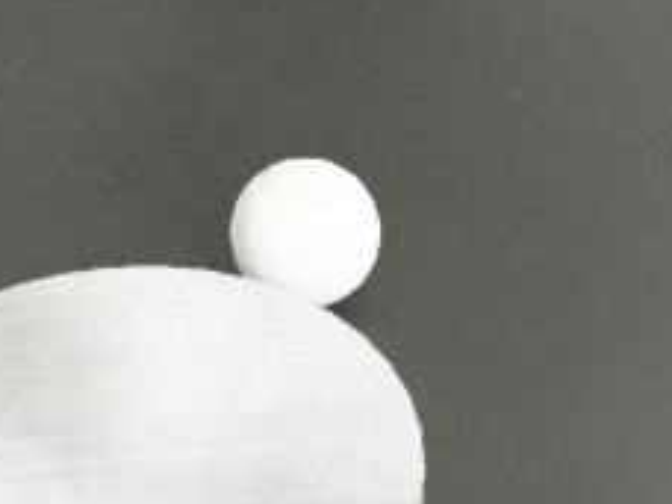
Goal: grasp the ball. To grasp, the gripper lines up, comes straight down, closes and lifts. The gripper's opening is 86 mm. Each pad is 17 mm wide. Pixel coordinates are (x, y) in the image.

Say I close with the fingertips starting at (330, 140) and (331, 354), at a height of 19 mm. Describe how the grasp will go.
It's held firmly, and lifts cleanly.
